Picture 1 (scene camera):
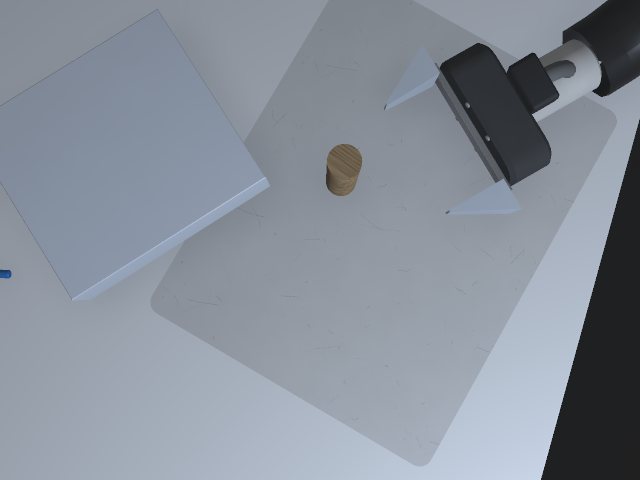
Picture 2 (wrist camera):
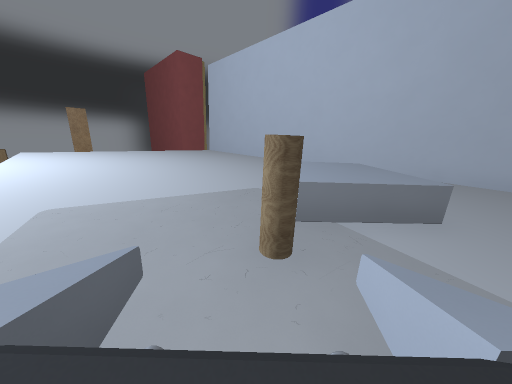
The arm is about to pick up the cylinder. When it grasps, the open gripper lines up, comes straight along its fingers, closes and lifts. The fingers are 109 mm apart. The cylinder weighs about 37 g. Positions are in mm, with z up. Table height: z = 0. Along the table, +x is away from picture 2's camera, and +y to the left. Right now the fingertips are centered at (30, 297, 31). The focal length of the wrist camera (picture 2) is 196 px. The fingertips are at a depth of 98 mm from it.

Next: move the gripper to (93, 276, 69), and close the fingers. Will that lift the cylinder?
Yes.
